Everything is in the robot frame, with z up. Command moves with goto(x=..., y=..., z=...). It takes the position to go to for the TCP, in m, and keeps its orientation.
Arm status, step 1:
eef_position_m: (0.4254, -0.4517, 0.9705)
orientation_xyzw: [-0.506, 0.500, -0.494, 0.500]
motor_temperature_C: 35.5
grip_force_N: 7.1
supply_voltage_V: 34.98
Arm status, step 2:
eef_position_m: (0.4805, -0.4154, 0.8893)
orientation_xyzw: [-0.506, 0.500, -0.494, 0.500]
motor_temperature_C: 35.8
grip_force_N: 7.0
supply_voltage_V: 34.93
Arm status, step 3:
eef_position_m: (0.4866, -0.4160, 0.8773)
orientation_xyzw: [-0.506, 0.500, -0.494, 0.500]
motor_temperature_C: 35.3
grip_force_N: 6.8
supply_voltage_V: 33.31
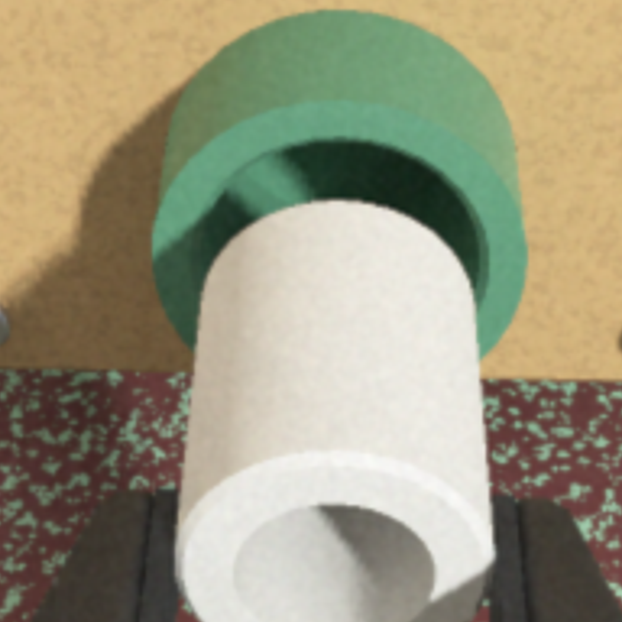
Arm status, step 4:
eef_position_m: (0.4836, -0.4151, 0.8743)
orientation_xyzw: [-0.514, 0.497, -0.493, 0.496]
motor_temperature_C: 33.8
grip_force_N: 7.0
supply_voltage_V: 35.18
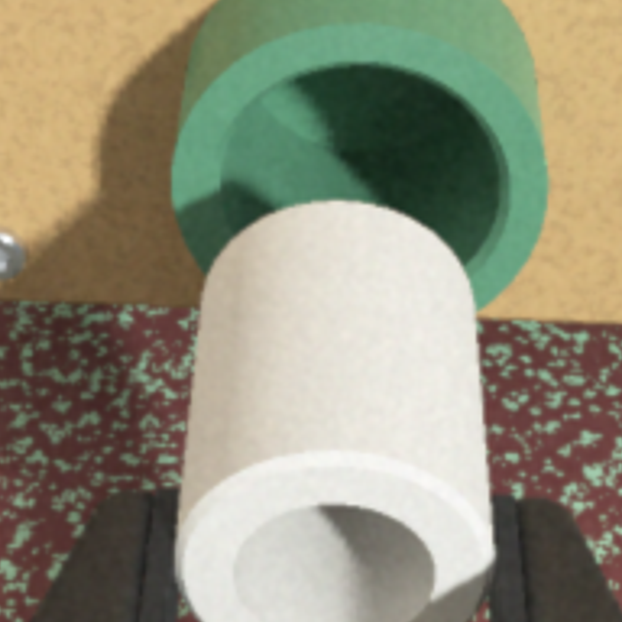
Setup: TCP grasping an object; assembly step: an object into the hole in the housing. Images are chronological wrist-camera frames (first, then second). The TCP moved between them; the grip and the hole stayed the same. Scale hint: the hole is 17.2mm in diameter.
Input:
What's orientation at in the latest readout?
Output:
[-0.514, 0.497, -0.493, 0.496]
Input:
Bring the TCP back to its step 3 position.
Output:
goto(x=0.4866, y=-0.4160, z=0.8773)
